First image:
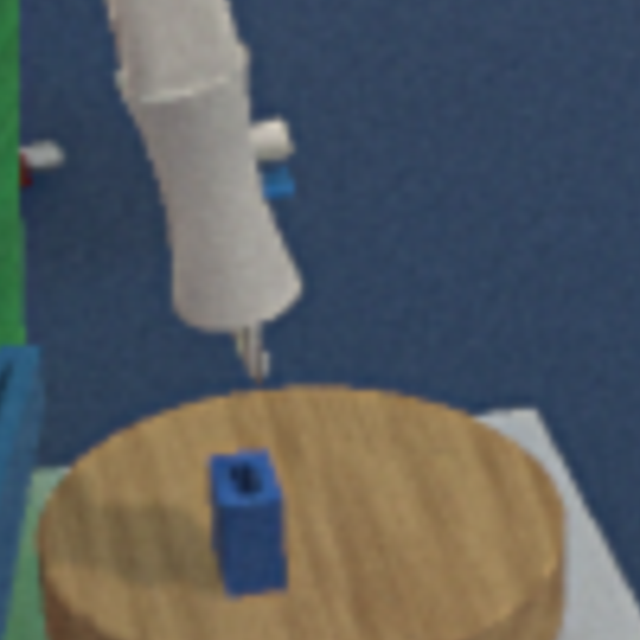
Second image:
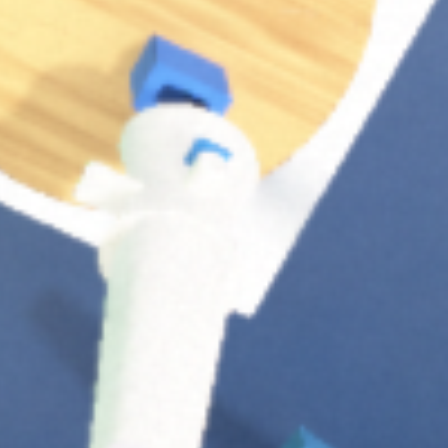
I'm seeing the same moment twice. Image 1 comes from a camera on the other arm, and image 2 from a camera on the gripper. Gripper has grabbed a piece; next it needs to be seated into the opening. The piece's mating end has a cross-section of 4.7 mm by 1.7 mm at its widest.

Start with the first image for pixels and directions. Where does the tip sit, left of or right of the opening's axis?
Right
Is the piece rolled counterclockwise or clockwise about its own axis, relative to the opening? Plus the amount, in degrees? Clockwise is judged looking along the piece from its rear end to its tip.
1 deg counterclockwise
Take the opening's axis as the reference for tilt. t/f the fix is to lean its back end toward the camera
true
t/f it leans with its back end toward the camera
false
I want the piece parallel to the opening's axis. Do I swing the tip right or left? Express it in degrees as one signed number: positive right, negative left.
-10
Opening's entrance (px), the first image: (244, 477)
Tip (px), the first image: (257, 379)
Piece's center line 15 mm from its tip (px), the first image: (217, 212)
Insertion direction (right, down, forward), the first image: [0.03, 0.87, 0.50]
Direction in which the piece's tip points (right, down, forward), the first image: [0.20, 0.86, 0.46]
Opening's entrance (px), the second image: (182, 103)
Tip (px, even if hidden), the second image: (194, 120)
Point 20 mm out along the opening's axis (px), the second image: (196, 179)
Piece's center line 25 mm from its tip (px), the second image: (174, 253)
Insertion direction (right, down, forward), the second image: [0.00, -0.47, 0.88]
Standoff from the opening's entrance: 8.9 mm
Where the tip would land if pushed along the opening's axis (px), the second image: (188, 88)
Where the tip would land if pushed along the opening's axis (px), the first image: (262, 474)
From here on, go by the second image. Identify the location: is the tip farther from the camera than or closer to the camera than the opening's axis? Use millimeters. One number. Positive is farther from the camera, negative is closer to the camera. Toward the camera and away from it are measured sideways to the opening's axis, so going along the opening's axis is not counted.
-1.3
